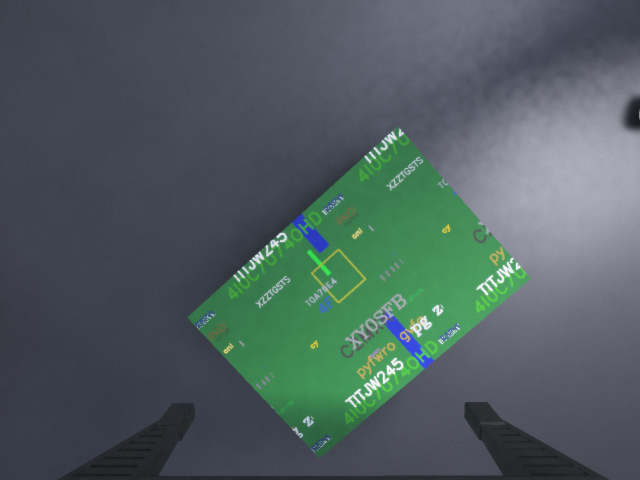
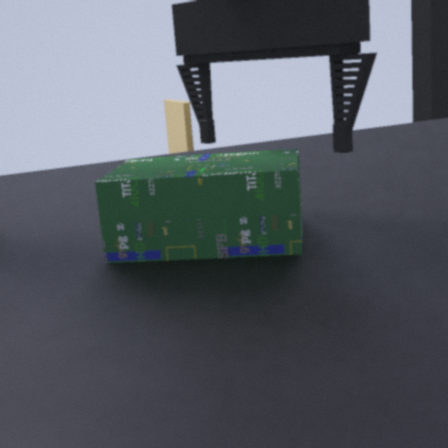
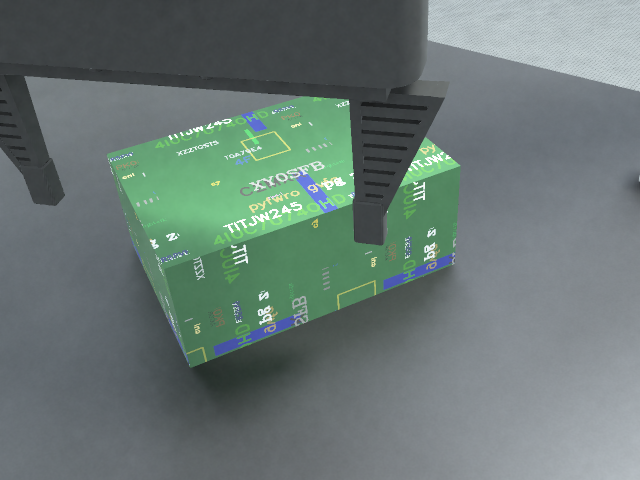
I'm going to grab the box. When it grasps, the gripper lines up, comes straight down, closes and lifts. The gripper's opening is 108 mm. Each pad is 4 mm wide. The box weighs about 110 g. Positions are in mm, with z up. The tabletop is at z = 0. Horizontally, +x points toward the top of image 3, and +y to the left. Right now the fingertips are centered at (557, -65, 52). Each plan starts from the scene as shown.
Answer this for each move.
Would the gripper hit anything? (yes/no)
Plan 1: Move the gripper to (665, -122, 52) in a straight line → no
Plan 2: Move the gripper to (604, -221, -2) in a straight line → yes
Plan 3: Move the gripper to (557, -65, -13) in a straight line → yes
